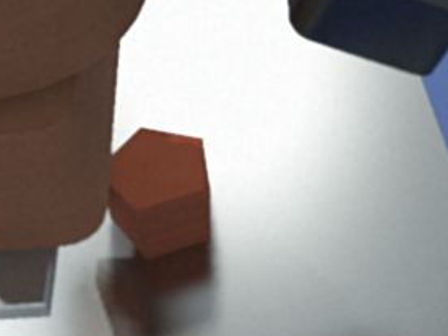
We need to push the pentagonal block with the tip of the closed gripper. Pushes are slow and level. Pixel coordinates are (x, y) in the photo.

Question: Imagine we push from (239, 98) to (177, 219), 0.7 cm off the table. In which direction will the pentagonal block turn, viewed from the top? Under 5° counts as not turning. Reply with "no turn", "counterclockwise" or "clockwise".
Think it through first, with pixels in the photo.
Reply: In the photo, it goes mostly down.
The center of mass is at (161, 191). Projected to the push's height, it's at (163, 202).
The push's line passes right of the center of mass.
Pushing down, right of the center of mass, turns it clockwise.
Answer: clockwise
